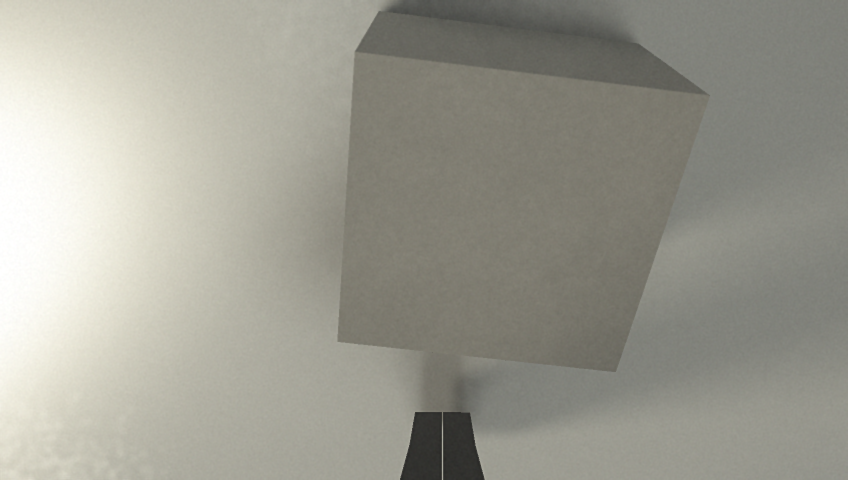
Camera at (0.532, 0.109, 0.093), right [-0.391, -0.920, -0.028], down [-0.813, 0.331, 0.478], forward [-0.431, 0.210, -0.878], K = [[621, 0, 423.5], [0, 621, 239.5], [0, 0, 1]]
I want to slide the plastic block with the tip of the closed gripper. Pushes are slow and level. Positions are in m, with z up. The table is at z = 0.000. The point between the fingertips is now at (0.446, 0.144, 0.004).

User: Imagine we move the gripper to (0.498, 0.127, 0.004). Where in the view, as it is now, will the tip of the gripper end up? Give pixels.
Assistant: (421, 185)

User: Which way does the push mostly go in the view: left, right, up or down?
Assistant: up

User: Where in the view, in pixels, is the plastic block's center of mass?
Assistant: (494, 186)

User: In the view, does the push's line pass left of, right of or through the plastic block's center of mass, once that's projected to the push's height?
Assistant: Left of it

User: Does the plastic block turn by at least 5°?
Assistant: Yes.
